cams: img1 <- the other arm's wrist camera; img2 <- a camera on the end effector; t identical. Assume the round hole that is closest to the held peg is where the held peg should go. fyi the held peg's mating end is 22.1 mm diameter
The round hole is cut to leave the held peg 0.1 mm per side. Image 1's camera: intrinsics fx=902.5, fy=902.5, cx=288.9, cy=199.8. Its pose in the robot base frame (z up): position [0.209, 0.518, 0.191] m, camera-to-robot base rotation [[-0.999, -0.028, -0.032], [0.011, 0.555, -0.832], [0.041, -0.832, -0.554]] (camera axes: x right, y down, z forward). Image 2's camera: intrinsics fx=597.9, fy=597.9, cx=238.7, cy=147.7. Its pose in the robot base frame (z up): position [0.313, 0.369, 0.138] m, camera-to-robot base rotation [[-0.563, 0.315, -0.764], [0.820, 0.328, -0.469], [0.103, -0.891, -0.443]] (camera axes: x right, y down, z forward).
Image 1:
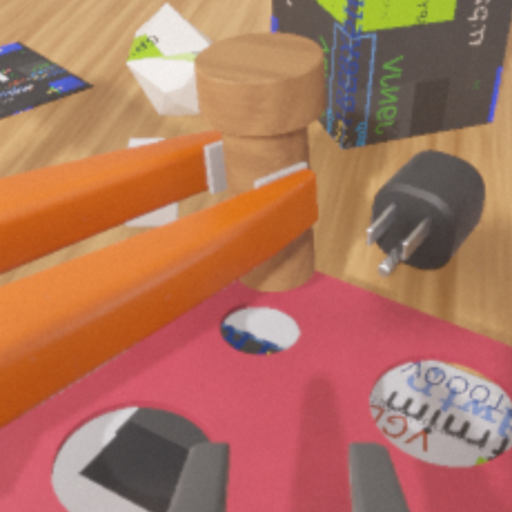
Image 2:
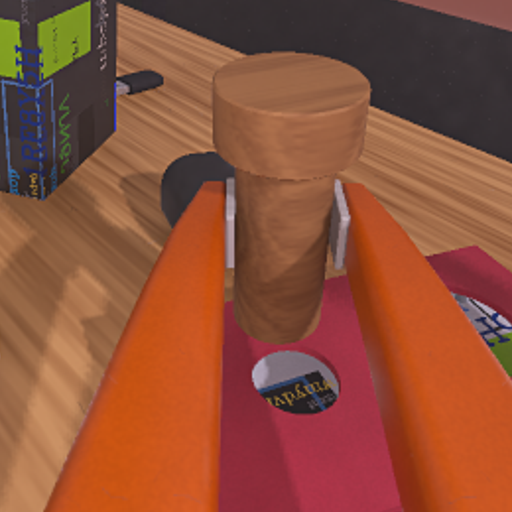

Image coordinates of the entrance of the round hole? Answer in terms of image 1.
(259, 327)

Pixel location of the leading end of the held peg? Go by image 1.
(275, 268)

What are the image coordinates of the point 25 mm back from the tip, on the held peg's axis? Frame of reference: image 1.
(269, 191)

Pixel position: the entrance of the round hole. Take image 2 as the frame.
(296, 377)

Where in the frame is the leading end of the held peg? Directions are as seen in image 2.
(276, 310)

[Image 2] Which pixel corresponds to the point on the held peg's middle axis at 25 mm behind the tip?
(281, 231)

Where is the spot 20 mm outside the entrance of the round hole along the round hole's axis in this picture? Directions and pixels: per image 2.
(308, 316)

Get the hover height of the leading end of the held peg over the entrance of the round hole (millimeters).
13.0

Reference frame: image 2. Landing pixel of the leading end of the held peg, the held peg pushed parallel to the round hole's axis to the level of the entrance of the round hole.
(270, 348)

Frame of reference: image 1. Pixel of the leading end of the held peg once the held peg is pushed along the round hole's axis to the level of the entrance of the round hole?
(274, 303)

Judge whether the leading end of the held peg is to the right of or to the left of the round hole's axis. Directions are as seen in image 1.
Right

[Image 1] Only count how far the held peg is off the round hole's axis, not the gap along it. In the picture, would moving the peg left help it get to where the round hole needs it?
Yes

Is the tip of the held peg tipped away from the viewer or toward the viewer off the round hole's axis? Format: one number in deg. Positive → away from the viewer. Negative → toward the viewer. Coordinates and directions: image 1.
-2

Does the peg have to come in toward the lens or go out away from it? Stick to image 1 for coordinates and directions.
in

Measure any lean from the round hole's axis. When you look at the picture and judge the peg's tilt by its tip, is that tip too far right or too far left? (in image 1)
The tip is too far right.
